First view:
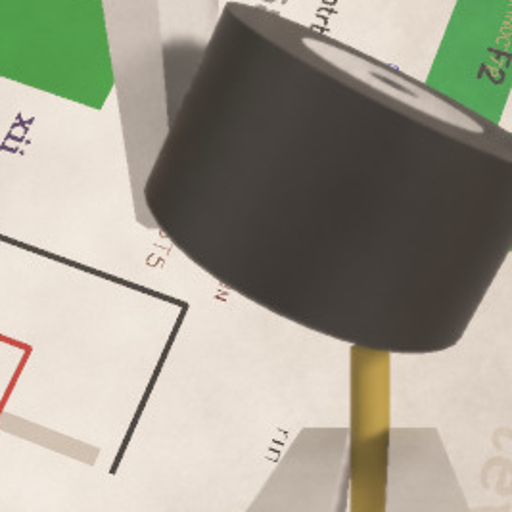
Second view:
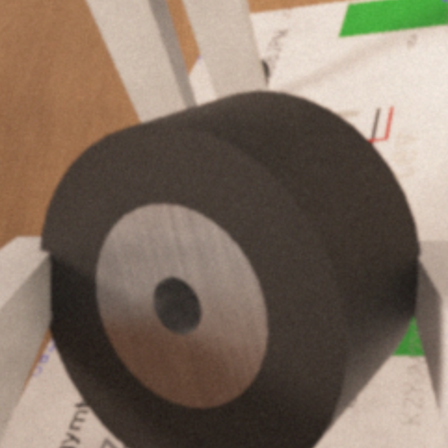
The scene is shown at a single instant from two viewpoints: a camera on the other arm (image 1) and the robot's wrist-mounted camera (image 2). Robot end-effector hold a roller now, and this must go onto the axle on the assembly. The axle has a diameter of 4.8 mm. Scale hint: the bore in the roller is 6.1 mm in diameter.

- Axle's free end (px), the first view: (369,347)
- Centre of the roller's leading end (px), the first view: (307,258)
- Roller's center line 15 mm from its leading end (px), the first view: (366,139)
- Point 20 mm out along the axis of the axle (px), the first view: (369,178)
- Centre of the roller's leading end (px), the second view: (277,239)
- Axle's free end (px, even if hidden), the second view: (243,257)
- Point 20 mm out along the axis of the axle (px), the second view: (237,331)
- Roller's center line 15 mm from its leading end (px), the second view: (212,282)
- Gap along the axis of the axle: 11.1 mm
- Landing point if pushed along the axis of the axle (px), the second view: (277,207)
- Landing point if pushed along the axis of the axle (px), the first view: (307,356)
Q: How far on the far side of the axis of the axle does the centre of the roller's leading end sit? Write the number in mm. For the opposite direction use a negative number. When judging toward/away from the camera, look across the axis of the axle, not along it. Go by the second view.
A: -7.6
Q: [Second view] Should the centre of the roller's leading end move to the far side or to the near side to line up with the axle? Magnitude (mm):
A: 7.6 mm to the far side
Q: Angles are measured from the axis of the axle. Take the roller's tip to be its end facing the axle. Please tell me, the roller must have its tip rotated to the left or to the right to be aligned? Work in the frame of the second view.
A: To the left.
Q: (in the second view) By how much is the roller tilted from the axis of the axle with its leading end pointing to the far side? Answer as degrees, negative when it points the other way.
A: 2
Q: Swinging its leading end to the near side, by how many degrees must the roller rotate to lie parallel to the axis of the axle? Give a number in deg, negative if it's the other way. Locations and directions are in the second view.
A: 2
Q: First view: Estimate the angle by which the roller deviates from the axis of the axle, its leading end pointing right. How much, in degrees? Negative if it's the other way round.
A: -26
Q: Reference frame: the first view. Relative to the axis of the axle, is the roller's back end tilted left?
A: No
